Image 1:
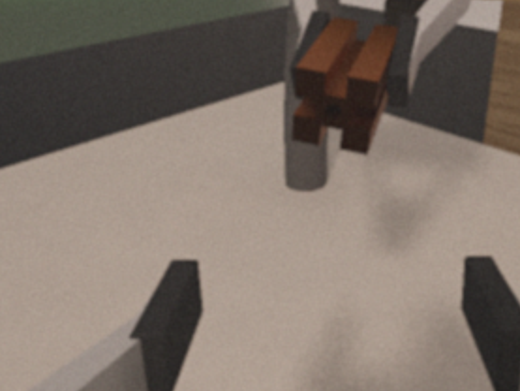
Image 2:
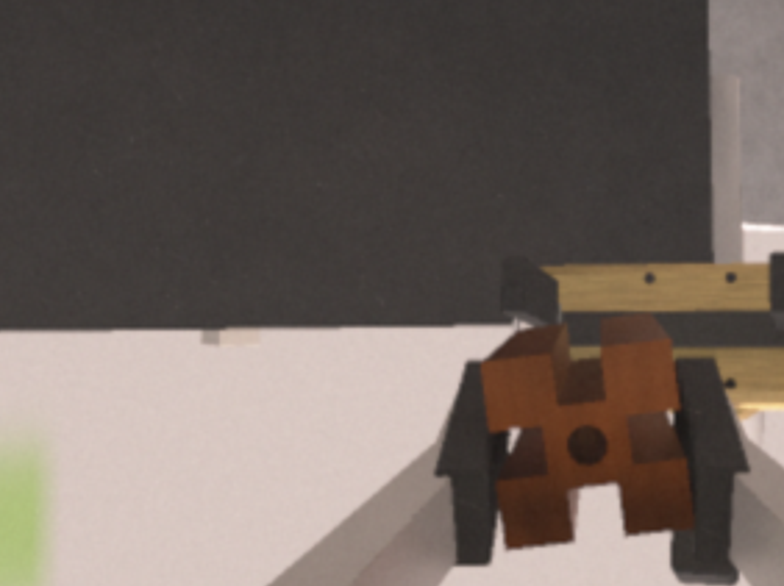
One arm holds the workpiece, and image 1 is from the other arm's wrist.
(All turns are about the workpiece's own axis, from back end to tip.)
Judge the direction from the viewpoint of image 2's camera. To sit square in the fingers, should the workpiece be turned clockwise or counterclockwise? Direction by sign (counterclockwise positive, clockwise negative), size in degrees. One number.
-7
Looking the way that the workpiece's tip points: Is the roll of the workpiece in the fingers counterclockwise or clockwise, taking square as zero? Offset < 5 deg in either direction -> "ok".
counterclockwise
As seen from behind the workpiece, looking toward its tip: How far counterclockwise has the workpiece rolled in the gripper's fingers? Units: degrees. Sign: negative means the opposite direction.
7
